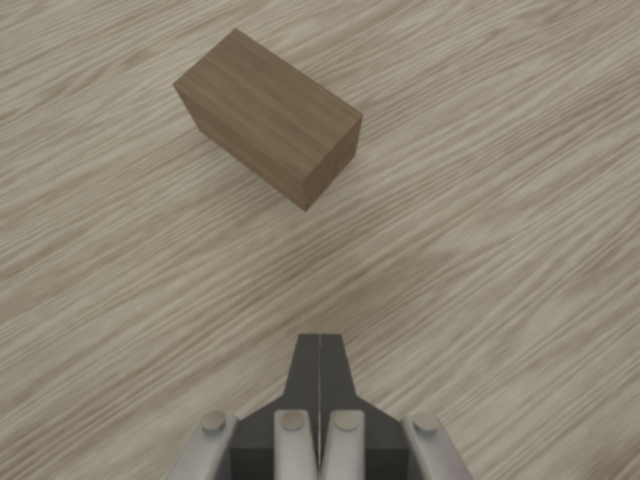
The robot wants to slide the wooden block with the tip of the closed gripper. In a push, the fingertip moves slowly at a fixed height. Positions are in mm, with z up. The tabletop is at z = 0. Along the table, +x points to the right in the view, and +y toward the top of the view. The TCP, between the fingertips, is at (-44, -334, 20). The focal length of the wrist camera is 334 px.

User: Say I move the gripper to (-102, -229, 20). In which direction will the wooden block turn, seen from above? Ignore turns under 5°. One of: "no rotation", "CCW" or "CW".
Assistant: CW
